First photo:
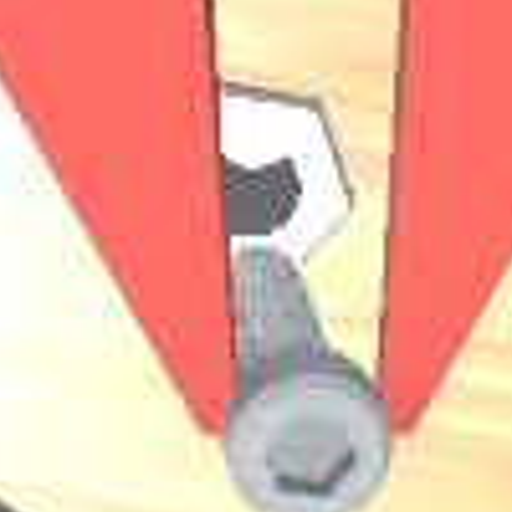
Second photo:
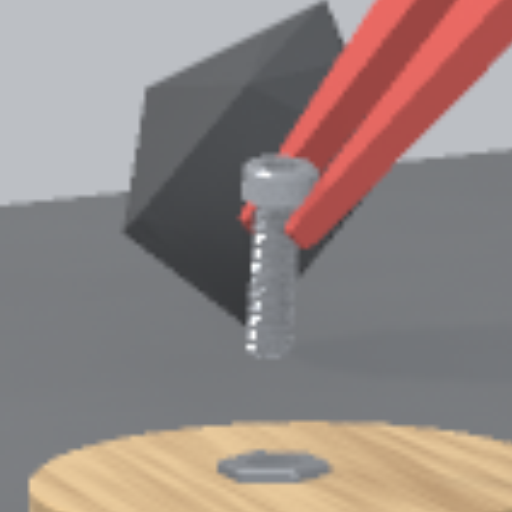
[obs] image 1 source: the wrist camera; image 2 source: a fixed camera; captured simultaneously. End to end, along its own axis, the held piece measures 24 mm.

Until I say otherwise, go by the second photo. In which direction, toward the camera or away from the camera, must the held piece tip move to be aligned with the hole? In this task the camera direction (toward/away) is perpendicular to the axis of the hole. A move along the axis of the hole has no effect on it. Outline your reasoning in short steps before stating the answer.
The second photo: tip at (268, 352), hole at (273, 460)
The first photo: tip at (257, 287), hole at (249, 188)
Let g be the gap along the axis, d the offset away from the second photo's camera, and s the offset to the right in the second photo
s ≈ -0.5 mm
In the second photo it looks 13.7 mm out along the axis: 0.98 g + 0.21 d = 13.7
In the first photo it looks 0.8 mm across the axis (right is positive): -0.87 d + 0.5 s = 0.8
Solving: g = 14.2 mm, d = -1.2 mm
Final answer: Away

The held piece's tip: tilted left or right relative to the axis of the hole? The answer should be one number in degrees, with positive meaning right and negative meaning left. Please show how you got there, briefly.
Tip at (268, 352)
20 mm back along its center line: (279, 198)
If it were straight, that would be at (265, 194)
The difference has a component of 13.4 px right
At about 8.08 px/mm, that's 13.4 / 8.08 = 1.7 mm
Its tail end leans asin(1.7 / 20) = 5° that way, so its tip points left
Final answer: -5

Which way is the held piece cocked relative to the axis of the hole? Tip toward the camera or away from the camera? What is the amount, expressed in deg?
Away, 7 degrees
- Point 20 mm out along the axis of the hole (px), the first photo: (243, 306)
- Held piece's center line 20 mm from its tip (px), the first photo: (300, 422)
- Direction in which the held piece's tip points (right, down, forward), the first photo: [-0.14, -0.57, 0.81]
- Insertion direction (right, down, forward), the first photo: [0.00, -0.58, 0.81]
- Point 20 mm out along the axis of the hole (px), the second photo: (271, 305)
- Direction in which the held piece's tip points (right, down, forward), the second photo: [-0.07, 0.91, 0.41]
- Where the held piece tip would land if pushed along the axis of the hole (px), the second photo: (269, 463)
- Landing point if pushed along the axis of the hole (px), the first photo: (260, 204)

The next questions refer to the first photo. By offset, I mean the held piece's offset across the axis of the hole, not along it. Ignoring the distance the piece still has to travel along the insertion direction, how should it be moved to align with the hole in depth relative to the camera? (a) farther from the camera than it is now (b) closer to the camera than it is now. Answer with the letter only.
b

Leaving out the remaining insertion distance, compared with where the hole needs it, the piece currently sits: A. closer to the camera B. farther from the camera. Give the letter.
B
